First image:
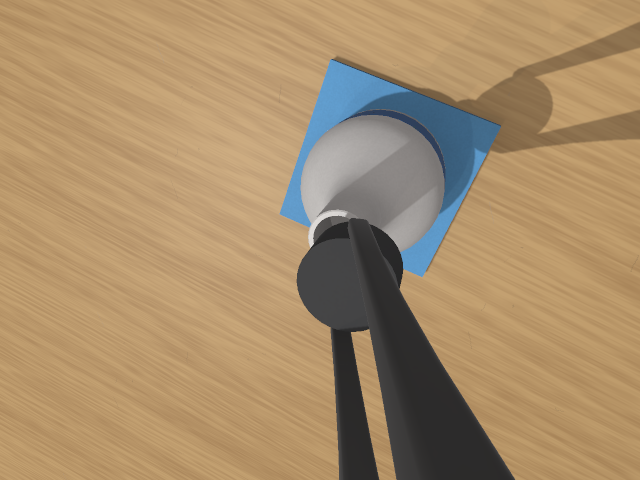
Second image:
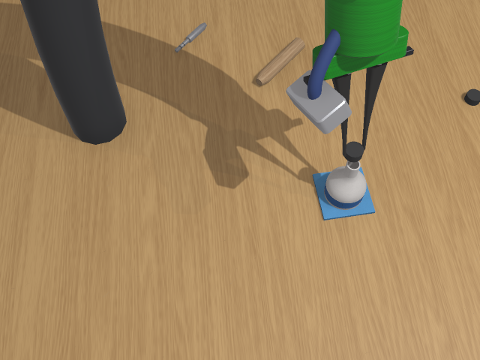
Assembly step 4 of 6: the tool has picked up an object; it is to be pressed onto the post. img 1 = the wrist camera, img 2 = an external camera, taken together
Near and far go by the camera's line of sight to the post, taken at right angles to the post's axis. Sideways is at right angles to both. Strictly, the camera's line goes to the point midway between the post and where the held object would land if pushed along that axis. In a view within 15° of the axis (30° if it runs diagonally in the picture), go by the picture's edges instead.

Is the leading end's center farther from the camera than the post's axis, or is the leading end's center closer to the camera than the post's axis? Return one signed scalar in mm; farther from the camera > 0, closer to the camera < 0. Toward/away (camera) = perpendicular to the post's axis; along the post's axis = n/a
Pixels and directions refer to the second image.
+5.2
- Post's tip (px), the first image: (338, 240)
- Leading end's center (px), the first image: (356, 265)
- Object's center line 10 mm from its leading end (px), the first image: (347, 283)
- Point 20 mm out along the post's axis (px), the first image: (318, 273)
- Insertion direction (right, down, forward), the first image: [0.27, -0.36, 0.89]
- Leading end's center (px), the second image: (352, 154)
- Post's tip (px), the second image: (353, 164)
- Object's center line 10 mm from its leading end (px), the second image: (354, 150)
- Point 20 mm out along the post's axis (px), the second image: (356, 155)
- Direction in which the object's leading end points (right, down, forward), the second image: [0.03, 0.48, 0.88]
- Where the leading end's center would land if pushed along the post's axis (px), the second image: (351, 159)
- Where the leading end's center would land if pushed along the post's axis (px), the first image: (364, 247)
